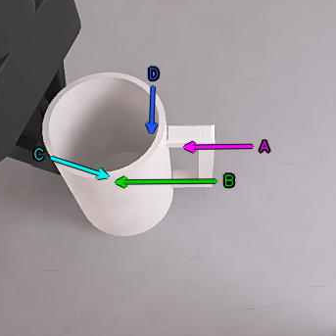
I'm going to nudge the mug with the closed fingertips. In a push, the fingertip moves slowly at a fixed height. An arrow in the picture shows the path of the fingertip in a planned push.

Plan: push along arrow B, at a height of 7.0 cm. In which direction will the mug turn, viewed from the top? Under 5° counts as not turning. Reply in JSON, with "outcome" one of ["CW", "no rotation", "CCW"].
{"outcome": "CW"}

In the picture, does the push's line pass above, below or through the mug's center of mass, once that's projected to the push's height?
Below it

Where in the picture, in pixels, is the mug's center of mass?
[127, 165]

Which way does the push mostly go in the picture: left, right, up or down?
left

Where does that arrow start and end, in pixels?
From [215, 181] to [117, 182]
